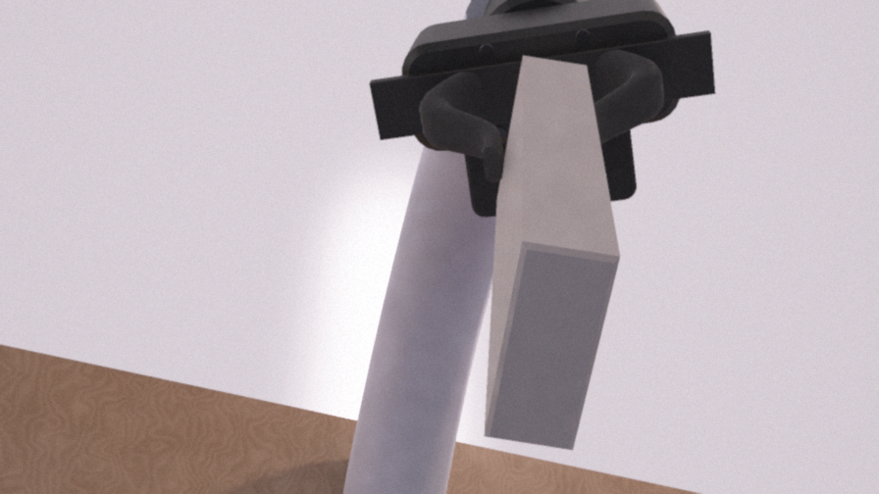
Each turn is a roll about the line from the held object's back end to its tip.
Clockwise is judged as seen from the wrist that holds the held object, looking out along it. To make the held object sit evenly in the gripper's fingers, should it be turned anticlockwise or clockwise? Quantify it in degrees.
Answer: 18° clockwise
